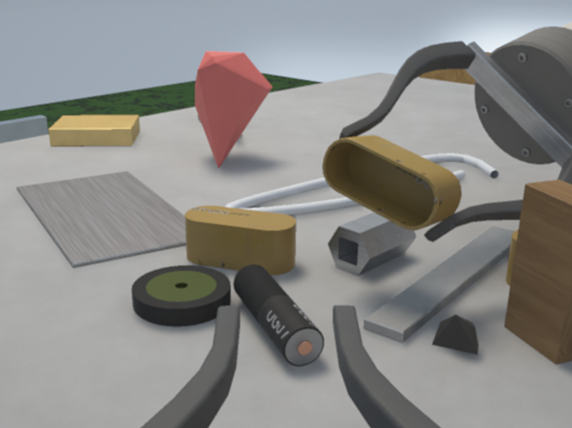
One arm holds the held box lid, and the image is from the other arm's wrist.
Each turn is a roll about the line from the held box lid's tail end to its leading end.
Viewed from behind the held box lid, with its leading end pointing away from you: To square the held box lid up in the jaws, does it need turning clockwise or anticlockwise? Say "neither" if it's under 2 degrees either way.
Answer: Anticlockwise

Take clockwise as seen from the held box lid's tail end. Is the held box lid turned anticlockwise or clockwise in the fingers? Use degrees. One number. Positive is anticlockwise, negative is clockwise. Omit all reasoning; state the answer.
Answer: -22
